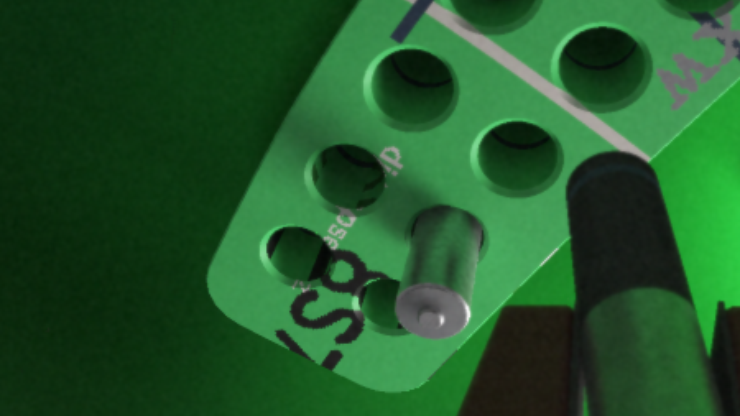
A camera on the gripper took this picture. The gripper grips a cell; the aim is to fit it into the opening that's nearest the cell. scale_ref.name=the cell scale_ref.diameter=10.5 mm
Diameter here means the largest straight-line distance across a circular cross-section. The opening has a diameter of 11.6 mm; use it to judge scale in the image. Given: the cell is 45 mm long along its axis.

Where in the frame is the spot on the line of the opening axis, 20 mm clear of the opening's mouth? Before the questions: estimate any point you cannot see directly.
[608, 140]

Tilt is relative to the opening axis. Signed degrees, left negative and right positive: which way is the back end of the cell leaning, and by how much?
+3.3°

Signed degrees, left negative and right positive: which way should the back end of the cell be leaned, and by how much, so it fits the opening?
-3.3°

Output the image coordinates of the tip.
[612, 189]

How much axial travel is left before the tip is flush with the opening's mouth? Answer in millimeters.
20.7 mm

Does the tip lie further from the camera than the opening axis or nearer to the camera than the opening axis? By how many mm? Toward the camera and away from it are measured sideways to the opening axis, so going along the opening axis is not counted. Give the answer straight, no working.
Further, 5.9 mm

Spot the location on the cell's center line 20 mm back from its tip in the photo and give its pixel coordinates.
[635, 308]

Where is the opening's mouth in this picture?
[602, 69]

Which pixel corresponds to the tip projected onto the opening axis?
[608, 143]

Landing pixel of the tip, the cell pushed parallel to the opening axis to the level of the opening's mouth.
[605, 108]

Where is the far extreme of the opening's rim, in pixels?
[605, 107]

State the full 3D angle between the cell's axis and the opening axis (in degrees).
3.3 degrees
